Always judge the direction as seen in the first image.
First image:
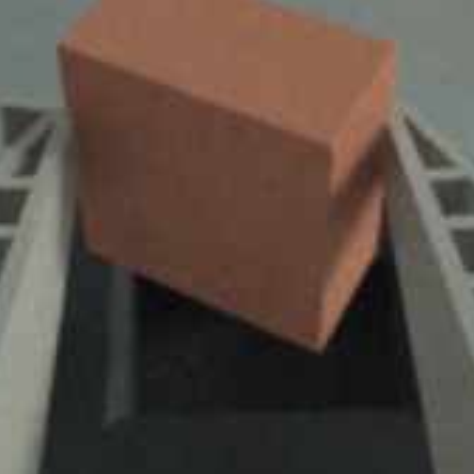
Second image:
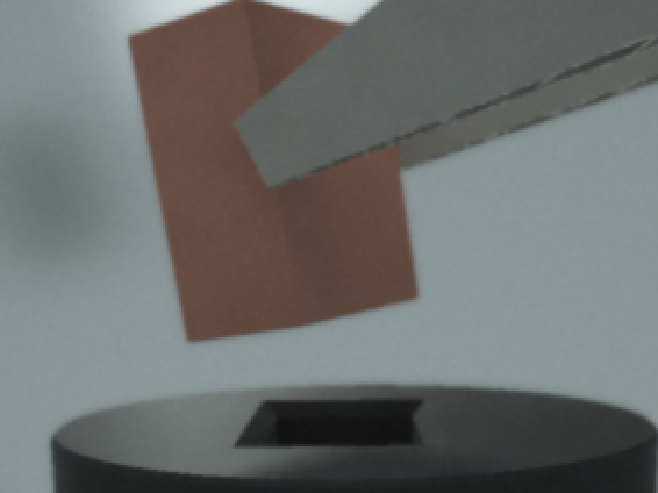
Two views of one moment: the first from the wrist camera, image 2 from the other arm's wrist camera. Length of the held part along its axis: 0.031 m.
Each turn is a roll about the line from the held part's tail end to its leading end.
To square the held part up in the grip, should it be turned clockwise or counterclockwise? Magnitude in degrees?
28.9° counterclockwise
